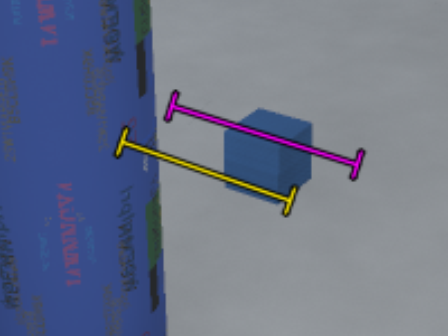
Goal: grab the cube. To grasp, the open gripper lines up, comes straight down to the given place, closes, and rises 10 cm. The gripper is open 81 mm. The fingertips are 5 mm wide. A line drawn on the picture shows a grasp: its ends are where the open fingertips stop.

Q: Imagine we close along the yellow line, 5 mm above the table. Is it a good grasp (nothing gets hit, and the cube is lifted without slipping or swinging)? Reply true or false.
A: false
